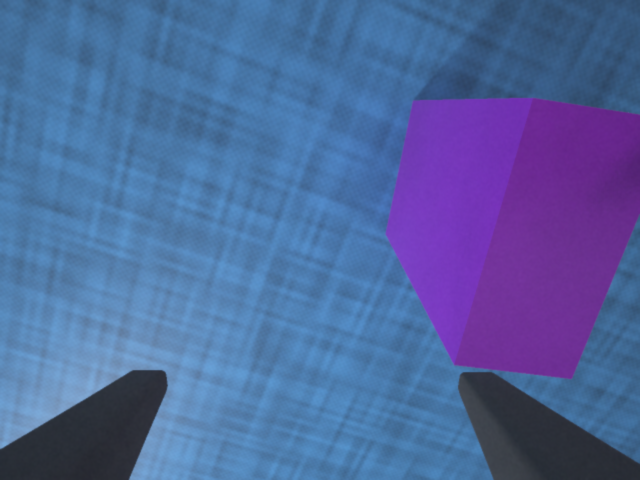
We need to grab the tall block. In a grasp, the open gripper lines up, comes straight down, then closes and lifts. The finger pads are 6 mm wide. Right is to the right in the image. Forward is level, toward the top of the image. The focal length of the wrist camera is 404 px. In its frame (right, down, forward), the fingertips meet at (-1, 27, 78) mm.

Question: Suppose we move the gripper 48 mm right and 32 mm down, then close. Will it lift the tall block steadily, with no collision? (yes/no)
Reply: yes

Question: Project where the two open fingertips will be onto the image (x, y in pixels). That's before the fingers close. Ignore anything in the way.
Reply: (390, 301) and (598, 302)

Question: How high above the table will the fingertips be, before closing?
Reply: 84 mm

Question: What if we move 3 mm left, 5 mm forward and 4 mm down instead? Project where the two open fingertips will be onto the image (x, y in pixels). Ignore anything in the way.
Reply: (157, 345) and (440, 347)

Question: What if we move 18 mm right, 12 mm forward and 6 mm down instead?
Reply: (260, 309) and (543, 312)

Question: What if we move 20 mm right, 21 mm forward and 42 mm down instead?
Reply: (286, 216) and (489, 219)

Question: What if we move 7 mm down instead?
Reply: (178, 359) and (448, 360)
